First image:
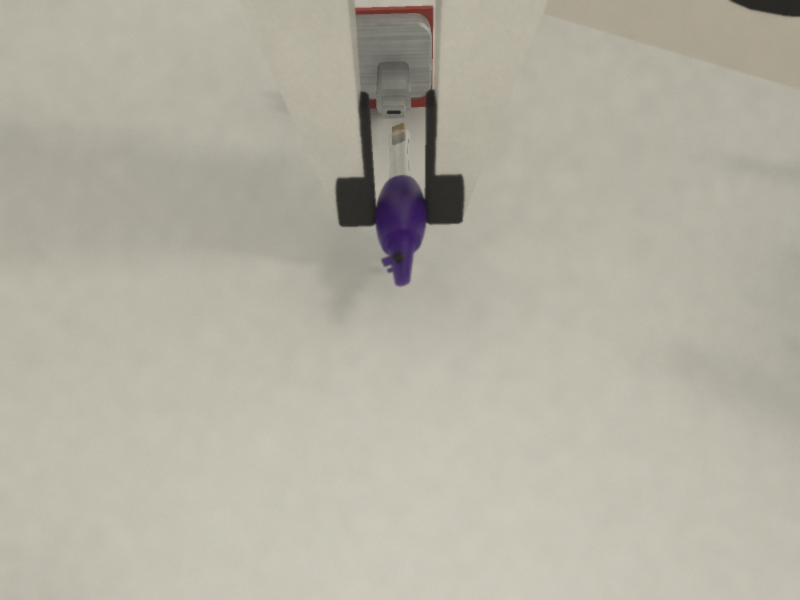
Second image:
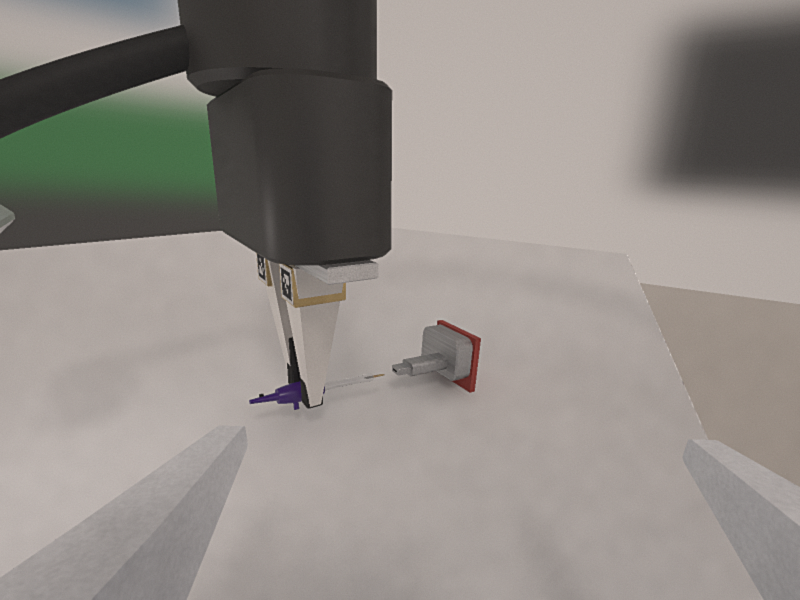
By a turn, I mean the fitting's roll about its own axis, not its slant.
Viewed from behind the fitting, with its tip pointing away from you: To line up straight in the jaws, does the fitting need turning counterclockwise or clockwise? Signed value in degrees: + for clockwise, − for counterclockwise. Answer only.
20
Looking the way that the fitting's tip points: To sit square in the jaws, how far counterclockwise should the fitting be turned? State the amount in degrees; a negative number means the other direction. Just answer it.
-20
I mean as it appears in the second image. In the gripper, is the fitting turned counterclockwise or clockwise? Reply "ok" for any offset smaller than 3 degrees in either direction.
counterclockwise
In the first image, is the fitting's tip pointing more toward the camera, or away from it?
away
